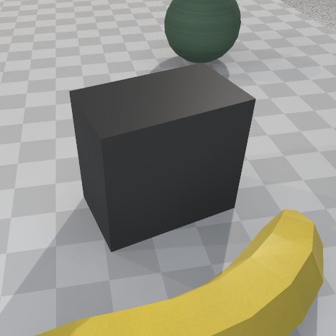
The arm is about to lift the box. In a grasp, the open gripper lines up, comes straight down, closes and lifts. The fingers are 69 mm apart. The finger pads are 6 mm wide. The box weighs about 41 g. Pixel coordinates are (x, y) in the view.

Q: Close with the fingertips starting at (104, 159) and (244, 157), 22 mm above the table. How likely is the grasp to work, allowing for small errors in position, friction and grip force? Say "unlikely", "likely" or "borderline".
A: unlikely
